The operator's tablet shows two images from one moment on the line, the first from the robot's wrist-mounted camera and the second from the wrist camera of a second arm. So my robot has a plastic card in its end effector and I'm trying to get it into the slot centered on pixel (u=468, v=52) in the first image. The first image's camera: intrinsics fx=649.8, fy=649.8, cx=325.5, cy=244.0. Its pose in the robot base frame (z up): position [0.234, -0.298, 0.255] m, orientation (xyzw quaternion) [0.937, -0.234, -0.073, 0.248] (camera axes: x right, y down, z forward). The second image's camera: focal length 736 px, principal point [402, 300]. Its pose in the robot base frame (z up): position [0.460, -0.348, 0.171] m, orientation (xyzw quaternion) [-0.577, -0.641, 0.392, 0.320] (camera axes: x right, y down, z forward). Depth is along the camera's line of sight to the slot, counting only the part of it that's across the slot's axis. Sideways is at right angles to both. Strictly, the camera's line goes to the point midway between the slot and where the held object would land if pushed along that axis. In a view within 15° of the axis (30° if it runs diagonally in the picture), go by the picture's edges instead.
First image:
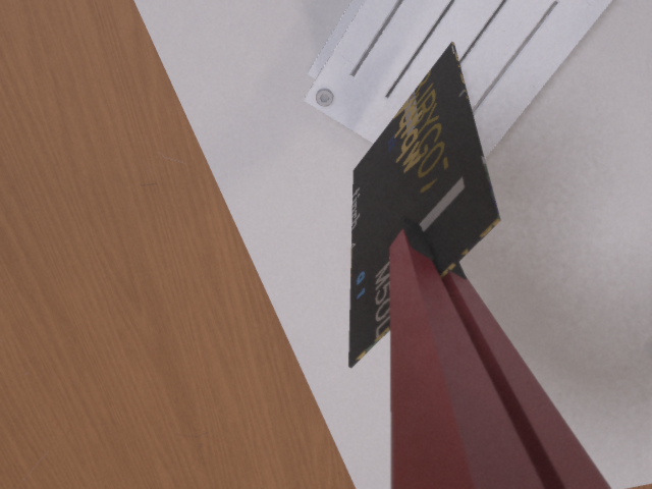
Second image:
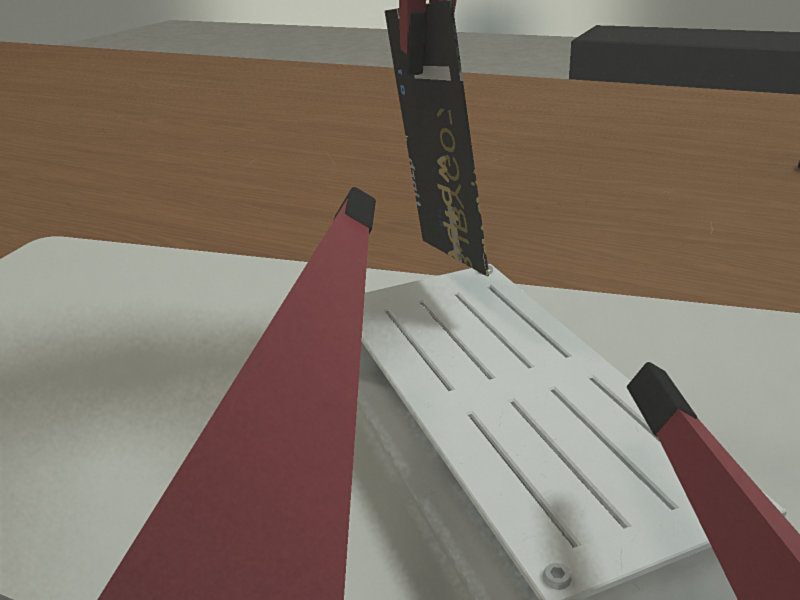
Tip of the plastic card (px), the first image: [399, 110]
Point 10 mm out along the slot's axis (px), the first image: [474, 59]
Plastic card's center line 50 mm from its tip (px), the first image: [408, 204]
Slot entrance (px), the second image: [453, 336]
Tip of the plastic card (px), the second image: [453, 257]
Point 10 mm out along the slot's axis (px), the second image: [453, 310]
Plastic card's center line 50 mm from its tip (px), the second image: [432, 118]
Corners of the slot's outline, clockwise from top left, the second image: [421, 302], [424, 302], [491, 375], [488, 376]
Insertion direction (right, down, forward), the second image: [0.04, 0.87, 0.49]
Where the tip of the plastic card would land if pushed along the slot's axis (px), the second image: [453, 297]
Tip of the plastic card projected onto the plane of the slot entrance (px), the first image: [396, 95]
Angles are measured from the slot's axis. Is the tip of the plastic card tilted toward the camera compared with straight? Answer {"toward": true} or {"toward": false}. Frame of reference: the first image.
{"toward": true}
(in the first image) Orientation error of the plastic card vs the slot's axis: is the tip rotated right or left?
Right
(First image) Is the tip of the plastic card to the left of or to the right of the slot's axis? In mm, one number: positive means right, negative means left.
-27.2
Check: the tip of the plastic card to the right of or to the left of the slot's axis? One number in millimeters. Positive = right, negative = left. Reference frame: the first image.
-27.2
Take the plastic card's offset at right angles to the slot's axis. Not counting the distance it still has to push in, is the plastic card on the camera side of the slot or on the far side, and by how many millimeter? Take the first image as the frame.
On the far side, 2.3 mm.
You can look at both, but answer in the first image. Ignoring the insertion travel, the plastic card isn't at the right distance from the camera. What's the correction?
Bring it closer to the camera.
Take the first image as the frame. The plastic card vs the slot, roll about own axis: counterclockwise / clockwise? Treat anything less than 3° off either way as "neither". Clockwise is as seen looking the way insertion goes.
neither
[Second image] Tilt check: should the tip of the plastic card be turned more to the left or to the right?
left
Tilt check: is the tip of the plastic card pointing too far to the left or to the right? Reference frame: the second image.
right
